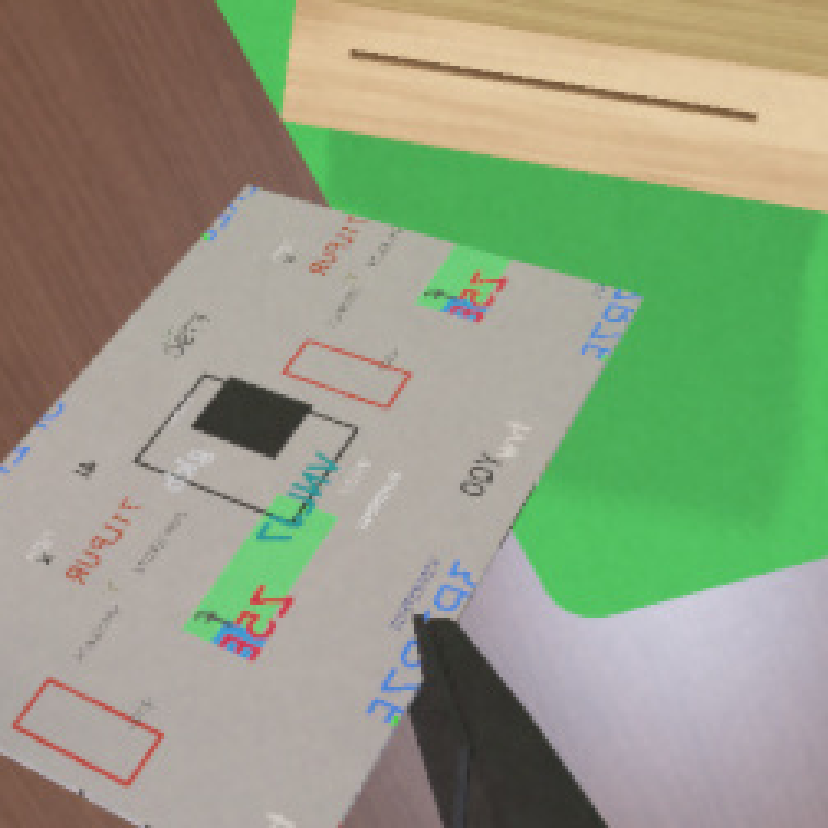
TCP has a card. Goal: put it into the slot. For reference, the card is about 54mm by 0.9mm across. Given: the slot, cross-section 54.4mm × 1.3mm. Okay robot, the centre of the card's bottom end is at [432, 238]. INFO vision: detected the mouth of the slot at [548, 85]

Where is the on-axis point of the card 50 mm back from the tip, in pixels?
[233, 510]
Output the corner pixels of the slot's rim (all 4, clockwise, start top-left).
[357, 50], [751, 112], [748, 121], [356, 59]
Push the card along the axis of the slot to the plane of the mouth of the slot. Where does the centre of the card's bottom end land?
[449, 160]
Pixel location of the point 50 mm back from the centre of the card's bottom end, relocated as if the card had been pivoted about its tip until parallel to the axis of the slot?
[386, 453]
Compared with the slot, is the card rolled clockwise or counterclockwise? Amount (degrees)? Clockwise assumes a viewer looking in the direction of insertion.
counterclockwise, 6 degrees
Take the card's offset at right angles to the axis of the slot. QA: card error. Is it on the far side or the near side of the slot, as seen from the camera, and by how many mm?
Far side, 13 mm
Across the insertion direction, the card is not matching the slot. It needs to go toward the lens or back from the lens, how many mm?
Toward the lens, 13 mm.
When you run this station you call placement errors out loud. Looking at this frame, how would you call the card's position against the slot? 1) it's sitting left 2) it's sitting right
1
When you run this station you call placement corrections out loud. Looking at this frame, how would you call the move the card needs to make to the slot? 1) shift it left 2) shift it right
2
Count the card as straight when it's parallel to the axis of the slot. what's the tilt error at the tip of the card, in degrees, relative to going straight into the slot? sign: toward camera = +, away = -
+16°
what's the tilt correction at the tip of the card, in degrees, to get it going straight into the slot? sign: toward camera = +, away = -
-16°
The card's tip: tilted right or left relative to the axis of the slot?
right
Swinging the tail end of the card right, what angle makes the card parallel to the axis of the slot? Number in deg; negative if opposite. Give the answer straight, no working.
+18
